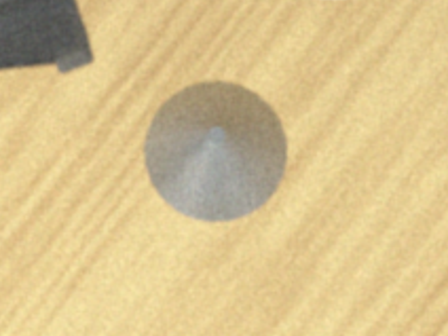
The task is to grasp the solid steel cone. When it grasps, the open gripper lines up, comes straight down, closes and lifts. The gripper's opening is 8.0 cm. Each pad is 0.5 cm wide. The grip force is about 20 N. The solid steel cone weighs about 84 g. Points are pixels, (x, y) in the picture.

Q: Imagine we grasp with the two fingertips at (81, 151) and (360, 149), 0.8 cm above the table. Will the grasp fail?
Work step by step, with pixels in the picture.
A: Way in: clear.
The fingers overlap it by 1.3 cm from their tips.
They meet a corner or a slope.
That's too steep for friction to hold.
Answer: Yes.
